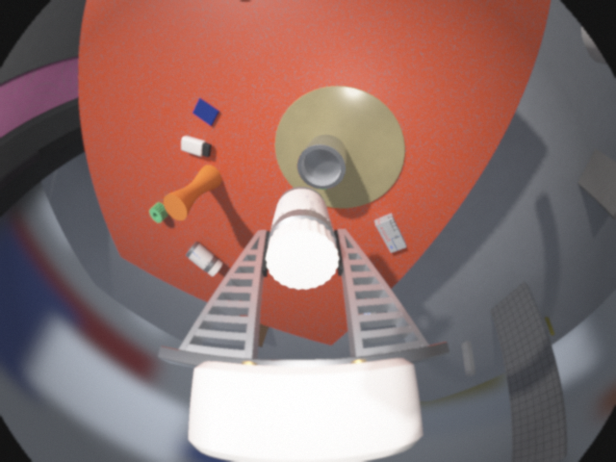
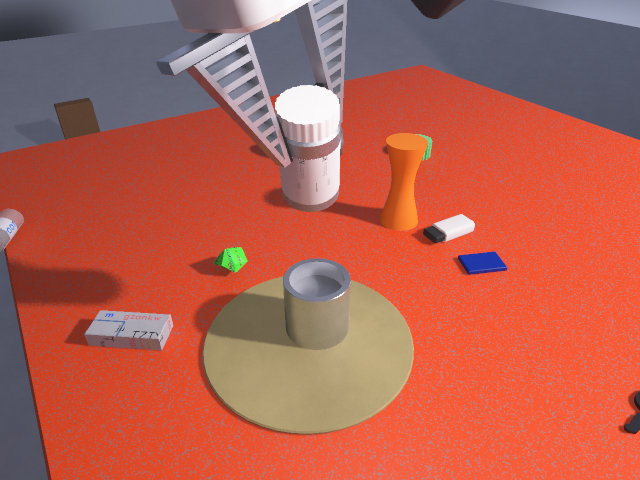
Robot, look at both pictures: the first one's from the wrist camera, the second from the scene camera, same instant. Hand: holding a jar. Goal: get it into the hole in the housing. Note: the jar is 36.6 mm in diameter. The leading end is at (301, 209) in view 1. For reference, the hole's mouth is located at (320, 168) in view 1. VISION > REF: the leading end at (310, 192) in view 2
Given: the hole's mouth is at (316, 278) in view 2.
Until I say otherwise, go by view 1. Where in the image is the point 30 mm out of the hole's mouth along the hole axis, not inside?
(315, 180)

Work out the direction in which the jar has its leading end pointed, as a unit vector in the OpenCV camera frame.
[-0.02, -0.50, 0.86]

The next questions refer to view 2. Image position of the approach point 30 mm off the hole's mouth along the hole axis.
(316, 243)

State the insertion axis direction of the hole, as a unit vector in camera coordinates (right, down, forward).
[0.00, 0.82, 0.58]

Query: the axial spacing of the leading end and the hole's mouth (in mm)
63.2 mm

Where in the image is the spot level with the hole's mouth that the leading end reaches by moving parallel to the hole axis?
(312, 269)

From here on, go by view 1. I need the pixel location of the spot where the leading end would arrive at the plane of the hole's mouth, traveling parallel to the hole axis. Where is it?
(315, 176)

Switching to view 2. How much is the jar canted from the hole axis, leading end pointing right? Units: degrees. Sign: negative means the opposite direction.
1

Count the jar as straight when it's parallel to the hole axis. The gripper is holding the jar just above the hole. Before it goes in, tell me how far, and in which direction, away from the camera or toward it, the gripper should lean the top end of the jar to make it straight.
16 degrees, away from the camera

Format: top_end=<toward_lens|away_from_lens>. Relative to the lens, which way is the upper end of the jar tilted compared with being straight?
top_end=toward_lens

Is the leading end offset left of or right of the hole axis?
left

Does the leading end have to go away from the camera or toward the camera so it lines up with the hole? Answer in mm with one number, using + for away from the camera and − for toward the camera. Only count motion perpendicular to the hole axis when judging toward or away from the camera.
-10.2

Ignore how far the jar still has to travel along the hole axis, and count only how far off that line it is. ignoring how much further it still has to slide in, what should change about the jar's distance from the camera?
make it closer

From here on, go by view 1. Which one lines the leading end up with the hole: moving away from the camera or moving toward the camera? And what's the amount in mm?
toward, 10.5 mm

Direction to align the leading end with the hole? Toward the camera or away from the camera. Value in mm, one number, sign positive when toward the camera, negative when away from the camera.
10.5
